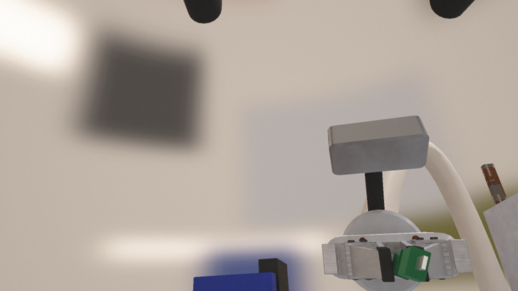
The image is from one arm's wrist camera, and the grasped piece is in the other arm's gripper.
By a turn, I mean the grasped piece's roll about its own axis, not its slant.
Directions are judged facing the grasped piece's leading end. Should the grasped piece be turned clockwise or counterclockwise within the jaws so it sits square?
Counterclockwise

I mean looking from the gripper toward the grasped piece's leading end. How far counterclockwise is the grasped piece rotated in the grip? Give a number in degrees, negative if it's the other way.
22
